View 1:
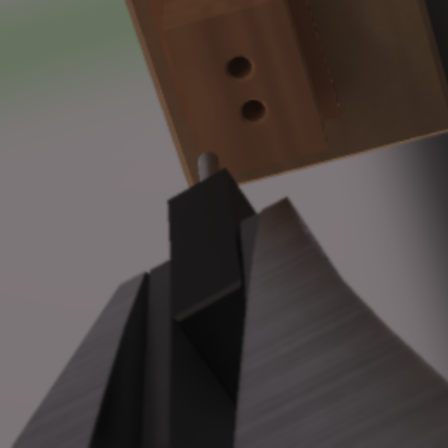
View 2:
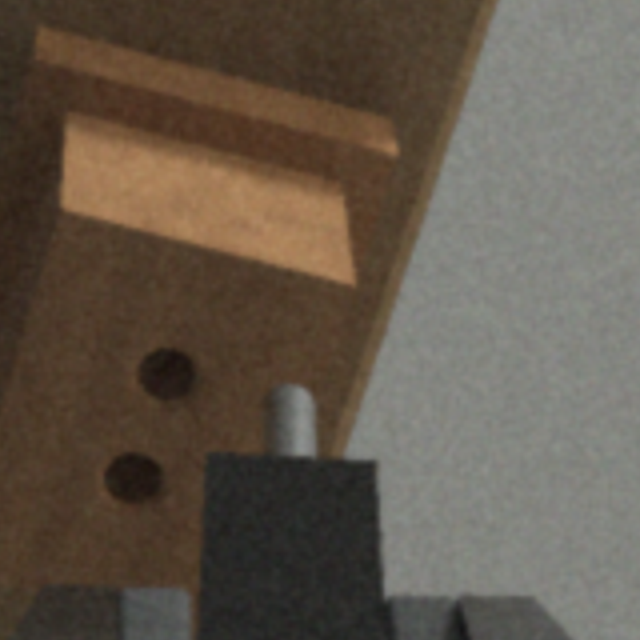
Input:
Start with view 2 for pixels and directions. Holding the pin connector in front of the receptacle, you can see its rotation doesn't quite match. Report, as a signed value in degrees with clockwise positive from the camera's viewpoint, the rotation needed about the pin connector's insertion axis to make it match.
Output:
+15 degrees
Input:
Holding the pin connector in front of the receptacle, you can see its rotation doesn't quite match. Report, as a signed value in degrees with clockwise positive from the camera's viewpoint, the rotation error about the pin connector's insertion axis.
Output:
-15 degrees
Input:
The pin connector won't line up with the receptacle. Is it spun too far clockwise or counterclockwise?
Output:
It's spun 15° too far counterclockwise.
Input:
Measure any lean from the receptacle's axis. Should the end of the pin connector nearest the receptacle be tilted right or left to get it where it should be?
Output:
left
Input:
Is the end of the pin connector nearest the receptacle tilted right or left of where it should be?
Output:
right
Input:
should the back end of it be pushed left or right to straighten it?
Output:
right
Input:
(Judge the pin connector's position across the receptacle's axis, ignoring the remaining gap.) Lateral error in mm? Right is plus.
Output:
5.4 mm
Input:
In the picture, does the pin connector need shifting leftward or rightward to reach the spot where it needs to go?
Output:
It needs shifting leftward.
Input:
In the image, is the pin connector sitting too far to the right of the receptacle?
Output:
Yes
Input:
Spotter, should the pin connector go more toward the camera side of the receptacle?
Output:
No
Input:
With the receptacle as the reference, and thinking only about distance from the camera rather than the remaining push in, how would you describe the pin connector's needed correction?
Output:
Further from the camera
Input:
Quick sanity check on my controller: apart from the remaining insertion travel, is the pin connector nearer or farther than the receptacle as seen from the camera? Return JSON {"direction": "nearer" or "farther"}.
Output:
{"direction": "nearer"}
